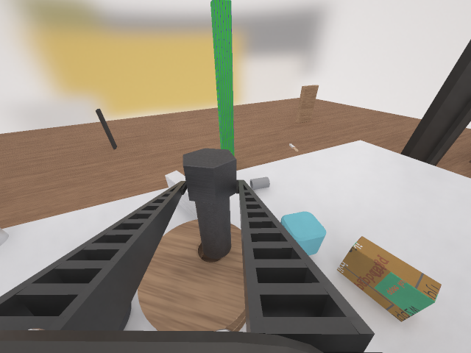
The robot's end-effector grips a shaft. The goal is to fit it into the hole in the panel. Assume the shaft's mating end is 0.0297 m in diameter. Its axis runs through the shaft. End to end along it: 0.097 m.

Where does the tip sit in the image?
(216, 246)
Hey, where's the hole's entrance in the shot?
(212, 247)
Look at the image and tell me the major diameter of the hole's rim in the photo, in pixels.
30
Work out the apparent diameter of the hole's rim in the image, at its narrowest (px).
25
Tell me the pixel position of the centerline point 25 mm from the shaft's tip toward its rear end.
(215, 228)
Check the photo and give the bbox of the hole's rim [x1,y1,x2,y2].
[197, 235, 226, 261]
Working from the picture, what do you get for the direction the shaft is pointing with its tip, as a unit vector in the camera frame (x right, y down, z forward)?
[0.02, 0.87, 0.49]
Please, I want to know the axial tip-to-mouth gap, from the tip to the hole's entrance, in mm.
7.3
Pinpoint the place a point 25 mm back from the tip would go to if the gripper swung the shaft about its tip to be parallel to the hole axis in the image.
(214, 230)
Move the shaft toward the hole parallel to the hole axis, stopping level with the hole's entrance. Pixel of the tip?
(217, 250)
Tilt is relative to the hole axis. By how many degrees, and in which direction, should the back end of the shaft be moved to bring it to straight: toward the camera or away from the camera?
6°, toward the camera
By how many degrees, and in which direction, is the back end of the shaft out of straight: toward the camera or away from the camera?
6°, away from the camera
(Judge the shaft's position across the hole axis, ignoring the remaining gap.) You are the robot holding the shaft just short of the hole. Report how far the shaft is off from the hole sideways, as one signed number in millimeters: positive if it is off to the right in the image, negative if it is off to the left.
+5.1 mm
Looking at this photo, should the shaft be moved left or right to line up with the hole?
It should be moved left.
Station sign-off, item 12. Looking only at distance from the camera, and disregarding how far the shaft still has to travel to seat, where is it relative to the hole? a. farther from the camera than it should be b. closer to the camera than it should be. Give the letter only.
b
